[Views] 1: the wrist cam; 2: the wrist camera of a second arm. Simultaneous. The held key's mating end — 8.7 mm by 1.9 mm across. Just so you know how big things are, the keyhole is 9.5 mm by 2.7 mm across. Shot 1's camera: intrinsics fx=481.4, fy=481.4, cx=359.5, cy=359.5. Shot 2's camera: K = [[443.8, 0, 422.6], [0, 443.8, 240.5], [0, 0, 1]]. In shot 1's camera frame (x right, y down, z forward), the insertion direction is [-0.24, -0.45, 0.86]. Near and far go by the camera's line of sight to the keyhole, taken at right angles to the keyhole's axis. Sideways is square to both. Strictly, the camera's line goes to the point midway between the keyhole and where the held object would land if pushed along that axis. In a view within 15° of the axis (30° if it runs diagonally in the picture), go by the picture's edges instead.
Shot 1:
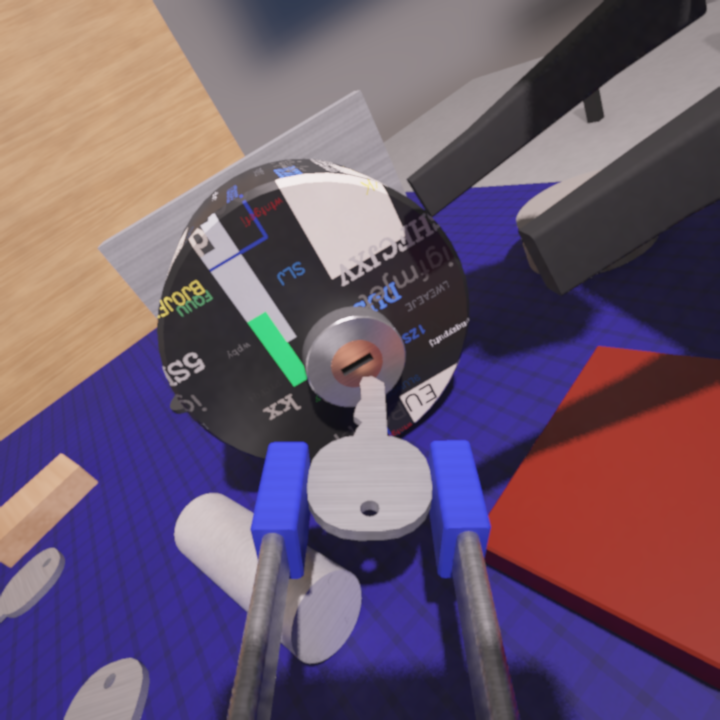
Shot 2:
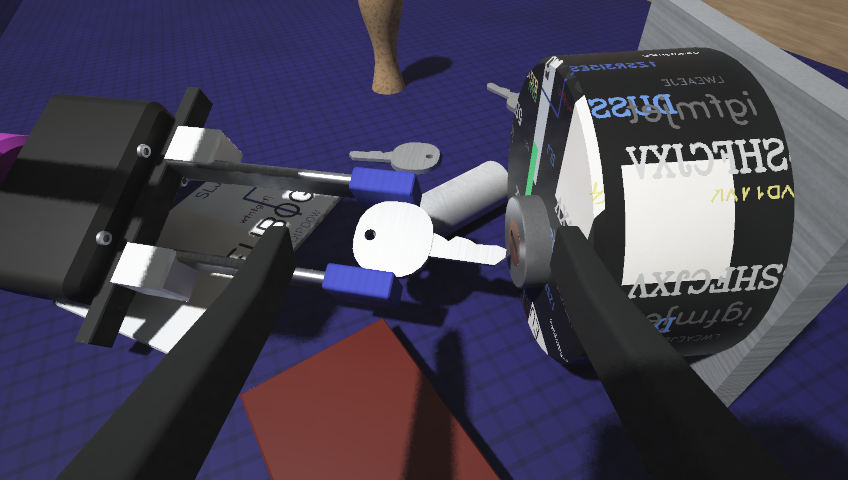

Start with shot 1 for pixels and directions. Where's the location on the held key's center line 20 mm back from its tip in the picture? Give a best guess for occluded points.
[368, 428]
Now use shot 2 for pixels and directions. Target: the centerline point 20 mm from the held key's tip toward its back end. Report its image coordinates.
[443, 246]
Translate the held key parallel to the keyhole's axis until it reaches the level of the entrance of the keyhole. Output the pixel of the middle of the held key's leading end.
[512, 253]
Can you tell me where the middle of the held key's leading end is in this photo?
[505, 254]
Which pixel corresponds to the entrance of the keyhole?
[514, 242]
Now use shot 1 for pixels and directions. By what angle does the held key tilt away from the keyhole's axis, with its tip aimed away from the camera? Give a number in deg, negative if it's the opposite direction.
-1
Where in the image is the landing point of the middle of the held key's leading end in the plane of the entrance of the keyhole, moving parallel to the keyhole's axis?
[365, 375]
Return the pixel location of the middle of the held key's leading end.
[367, 379]
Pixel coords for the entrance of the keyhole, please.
[357, 364]
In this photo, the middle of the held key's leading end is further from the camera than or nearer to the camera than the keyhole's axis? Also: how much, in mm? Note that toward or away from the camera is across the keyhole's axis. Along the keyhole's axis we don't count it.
4.7 mm further
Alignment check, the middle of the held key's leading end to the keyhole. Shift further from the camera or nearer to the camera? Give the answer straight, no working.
Nearer
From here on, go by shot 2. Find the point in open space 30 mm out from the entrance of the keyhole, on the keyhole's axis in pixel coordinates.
[417, 248]
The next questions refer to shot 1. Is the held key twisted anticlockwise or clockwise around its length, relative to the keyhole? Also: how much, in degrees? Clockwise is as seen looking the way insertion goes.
25 deg clockwise
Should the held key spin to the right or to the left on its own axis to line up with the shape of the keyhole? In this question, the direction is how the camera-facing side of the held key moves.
Left
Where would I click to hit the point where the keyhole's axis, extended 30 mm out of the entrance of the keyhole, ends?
[389, 425]
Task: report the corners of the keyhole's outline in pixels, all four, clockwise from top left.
[340, 369], [369, 351], [374, 359], [344, 376]
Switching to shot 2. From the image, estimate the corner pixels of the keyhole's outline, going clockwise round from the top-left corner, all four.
[511, 228], [517, 250], [516, 256], [510, 234]
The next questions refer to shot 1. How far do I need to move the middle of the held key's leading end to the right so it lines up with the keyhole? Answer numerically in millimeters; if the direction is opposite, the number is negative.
-0.7
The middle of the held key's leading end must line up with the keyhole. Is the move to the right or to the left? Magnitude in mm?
0.7 mm left
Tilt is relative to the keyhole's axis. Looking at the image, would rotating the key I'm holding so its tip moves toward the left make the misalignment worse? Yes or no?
No
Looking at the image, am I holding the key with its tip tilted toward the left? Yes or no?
No
